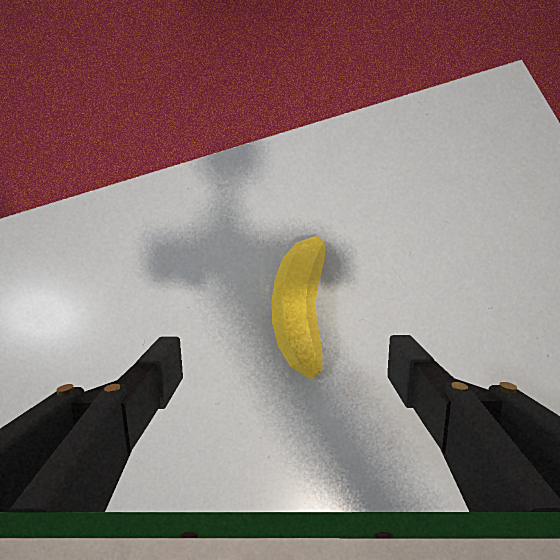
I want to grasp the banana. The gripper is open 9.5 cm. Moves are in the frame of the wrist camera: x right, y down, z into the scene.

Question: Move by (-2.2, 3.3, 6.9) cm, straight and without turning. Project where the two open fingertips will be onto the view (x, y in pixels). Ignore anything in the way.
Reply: (179, 383) and (321, 382)

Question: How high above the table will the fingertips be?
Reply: 4.3 cm

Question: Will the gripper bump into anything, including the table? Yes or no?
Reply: No
